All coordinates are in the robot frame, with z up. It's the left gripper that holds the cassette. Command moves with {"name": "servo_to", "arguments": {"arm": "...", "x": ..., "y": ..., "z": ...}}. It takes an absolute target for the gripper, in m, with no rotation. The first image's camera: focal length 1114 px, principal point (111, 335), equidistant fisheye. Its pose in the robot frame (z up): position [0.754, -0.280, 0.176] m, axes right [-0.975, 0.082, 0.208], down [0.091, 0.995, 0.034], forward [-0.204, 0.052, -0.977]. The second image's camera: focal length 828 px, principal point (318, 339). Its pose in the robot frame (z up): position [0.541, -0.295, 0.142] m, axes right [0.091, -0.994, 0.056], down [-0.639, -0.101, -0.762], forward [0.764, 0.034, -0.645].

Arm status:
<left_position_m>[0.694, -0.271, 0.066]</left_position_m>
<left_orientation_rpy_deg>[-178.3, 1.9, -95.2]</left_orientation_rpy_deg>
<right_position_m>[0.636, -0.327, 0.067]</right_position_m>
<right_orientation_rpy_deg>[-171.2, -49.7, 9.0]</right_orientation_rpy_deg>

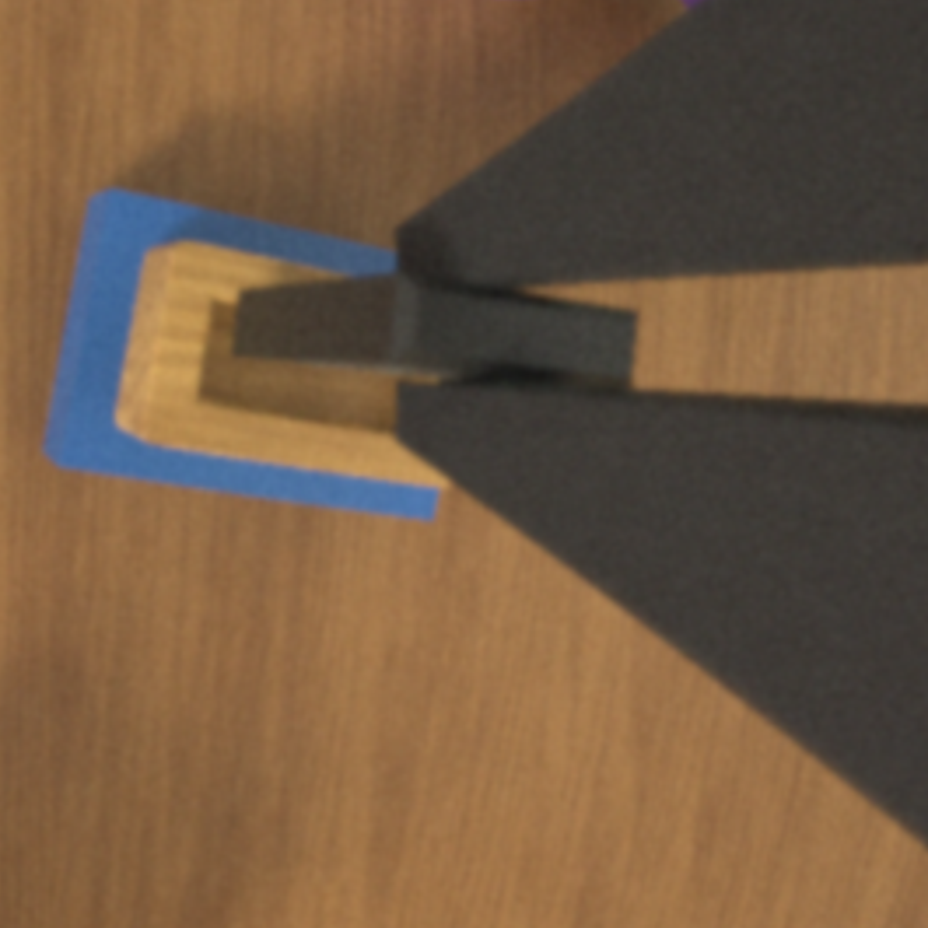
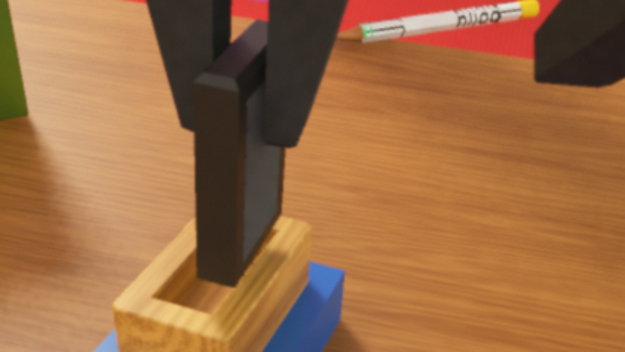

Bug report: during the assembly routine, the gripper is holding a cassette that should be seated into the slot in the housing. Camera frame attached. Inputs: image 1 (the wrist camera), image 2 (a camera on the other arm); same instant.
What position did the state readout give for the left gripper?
[0.694, -0.271, 0.066]
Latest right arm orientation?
[-171.2, -49.7, 9.0]
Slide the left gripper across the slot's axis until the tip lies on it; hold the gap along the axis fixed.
{"name": "servo_to", "arguments": {"arm": "left", "x": 0.694, "y": -0.266, "z": 0.066}}
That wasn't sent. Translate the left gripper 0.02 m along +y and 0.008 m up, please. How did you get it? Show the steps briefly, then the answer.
Now at [0.694, -0.271, 0.066]
Move by [0.000, 0.020, 0.008]
x: 0.694 + 0.000 = 0.694
y: -0.271 + 0.020 = -0.251
z: 0.066 + 0.008 = 0.074
Answer: {"name": "servo_to", "arguments": {"arm": "left", "x": 0.694, "y": -0.251, "z": 0.074}}
